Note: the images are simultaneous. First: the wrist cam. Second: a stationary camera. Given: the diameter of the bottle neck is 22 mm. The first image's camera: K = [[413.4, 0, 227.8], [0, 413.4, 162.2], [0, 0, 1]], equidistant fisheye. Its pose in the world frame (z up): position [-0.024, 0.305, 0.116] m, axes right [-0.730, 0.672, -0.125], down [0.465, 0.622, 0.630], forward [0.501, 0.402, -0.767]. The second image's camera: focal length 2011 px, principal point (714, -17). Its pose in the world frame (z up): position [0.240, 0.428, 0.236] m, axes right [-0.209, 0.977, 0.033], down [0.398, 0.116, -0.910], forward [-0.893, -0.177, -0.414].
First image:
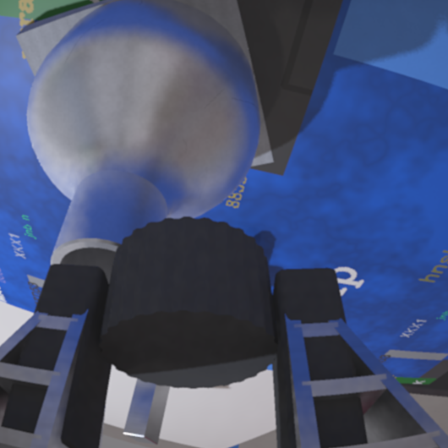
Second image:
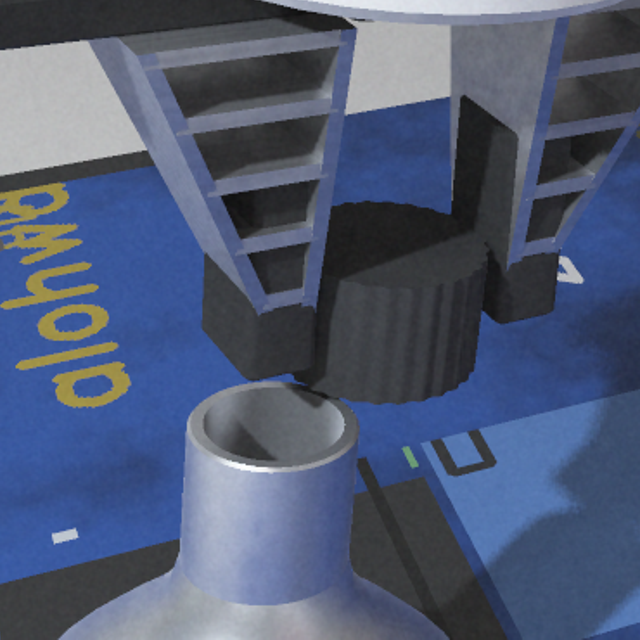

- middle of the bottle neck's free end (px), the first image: (103, 277)
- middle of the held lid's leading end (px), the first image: (190, 270)
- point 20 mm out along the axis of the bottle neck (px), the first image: (84, 369)
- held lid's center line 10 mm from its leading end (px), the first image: (189, 319)
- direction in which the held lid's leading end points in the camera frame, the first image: [-0.04, -0.60, 0.80]
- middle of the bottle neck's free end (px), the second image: (274, 423)
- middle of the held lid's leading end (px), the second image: (376, 354)
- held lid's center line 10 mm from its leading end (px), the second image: (384, 288)
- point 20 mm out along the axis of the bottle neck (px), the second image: (284, 284)
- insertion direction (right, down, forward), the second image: [-0.13, 0.94, 0.31]
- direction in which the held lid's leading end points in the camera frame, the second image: [-0.15, 0.95, 0.29]
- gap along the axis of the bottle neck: 2.9 mm
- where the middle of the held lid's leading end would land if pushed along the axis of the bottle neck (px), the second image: (375, 373)
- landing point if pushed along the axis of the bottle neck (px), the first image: (191, 258)
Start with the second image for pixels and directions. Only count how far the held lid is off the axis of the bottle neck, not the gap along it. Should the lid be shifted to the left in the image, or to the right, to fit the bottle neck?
It should be shifted to the left.
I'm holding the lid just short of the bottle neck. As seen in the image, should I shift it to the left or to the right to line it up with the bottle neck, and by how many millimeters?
To the left, 12.7 mm
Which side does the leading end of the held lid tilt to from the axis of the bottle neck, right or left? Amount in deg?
1° left
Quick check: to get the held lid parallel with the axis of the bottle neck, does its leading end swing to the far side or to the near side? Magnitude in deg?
1° to the far side
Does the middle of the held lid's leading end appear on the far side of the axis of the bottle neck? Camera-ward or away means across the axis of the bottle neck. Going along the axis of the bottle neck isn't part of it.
yes
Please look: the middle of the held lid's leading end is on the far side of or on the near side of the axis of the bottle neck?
far side
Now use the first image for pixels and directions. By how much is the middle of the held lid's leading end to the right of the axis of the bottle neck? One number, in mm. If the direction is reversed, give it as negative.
+15.8
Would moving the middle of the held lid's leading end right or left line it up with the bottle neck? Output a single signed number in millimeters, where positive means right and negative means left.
-15.8
